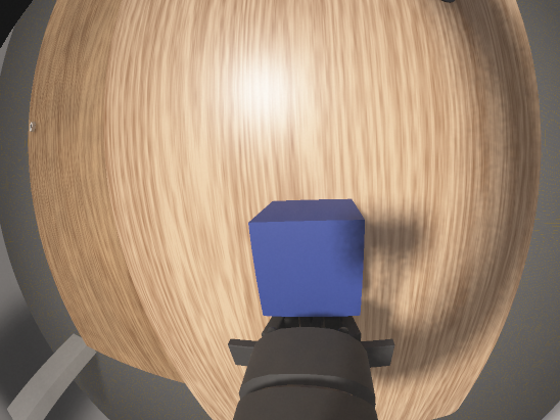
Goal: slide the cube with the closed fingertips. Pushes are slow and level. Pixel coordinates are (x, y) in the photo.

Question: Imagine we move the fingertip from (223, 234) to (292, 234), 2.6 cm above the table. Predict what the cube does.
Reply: It slides, and turns clockwise by about 25° (seen from above).
